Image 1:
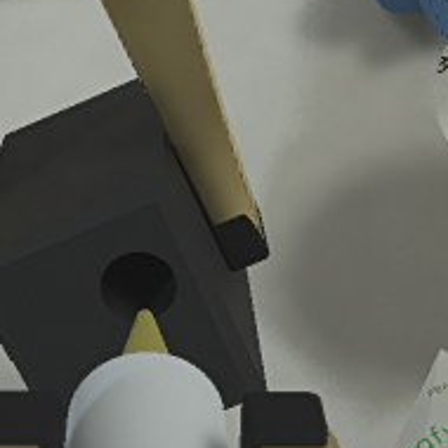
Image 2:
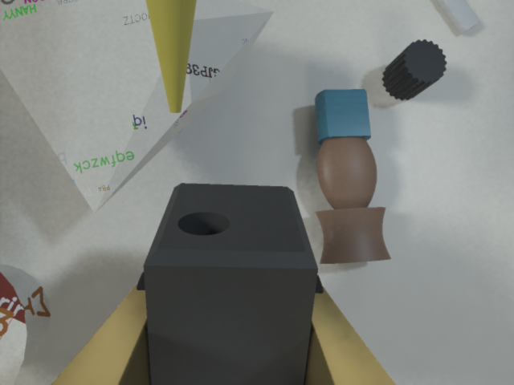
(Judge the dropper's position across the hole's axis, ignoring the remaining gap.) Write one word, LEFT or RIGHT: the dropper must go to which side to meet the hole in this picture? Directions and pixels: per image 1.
LEFT
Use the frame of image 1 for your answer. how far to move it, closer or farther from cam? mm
farther, 8.1 mm
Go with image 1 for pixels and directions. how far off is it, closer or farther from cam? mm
closer, 8.1 mm
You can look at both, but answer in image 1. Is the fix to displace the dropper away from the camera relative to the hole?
Yes
